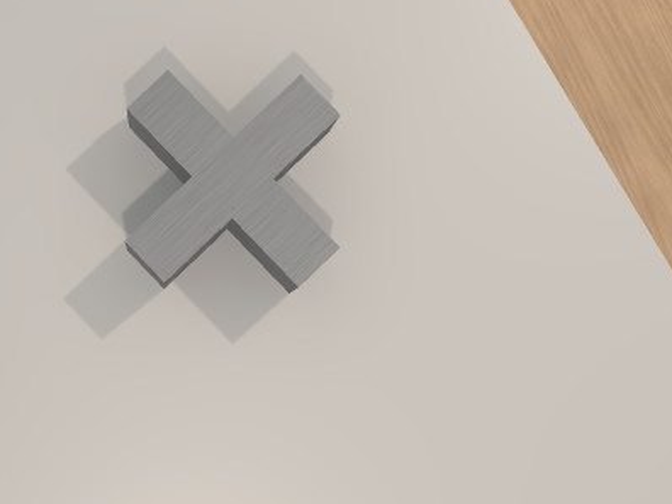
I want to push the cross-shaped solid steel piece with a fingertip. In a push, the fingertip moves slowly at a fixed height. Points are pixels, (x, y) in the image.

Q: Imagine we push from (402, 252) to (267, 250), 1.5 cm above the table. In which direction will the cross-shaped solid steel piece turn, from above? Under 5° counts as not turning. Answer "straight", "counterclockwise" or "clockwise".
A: clockwise
